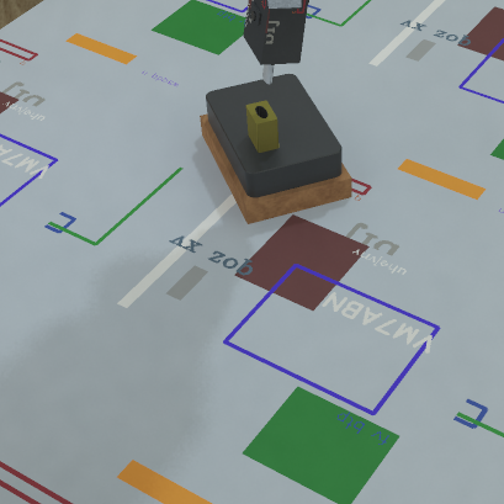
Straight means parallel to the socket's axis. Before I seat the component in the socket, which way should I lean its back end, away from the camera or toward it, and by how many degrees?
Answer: Toward the camera, by 3 degrees.
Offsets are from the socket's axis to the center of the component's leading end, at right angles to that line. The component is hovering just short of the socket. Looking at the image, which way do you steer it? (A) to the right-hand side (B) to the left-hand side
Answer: B
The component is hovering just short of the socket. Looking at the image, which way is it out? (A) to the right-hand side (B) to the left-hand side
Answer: A
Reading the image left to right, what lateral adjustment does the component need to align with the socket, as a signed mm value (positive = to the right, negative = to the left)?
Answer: -3 mm
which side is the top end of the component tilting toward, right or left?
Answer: right
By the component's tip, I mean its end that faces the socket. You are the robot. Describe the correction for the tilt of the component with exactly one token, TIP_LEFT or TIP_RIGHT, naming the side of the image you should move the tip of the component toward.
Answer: TIP_RIGHT
